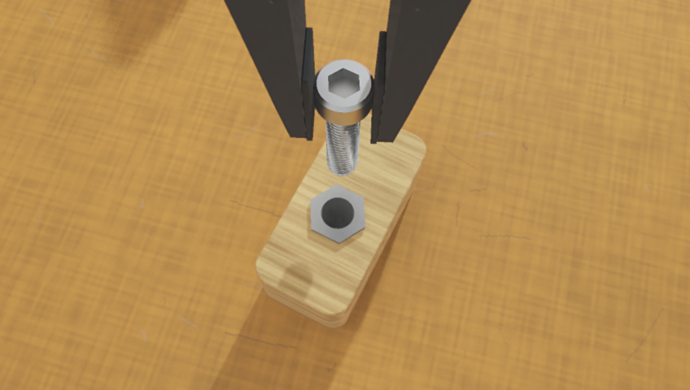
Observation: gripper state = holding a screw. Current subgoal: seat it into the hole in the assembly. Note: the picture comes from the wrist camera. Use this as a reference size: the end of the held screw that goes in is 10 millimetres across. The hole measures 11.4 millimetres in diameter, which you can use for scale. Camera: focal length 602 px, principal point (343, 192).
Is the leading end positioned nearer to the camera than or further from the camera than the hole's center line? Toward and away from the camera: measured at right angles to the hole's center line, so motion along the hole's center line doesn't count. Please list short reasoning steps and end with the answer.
Leading end at (342, 162), hole at (337, 212)
Gap along the axis ≈ 17.9 mm
Pushed straight in, it lands at (341, 183)
Its miss has a component of 29.6 px further from the camera
Scale that way ≈ 2.71 px/mm
Offset = 29.6 / 2.71 = 10.9 mm
=> Further
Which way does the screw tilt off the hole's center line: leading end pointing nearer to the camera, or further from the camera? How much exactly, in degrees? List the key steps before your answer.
If it were straight, the screw would be seen about 24° from end-on
It's seen about 25° from end-on
Its upper end leans 25 - 24 = 1° further from the camera, so its leading end points nearer to the camera
=> 1° nearer
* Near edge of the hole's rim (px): (337, 228)
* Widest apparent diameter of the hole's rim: 33 px
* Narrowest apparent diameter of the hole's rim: 31 px
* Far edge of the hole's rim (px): (338, 197)
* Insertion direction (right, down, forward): [-0.01, 0.36, 0.93]
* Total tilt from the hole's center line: 1°
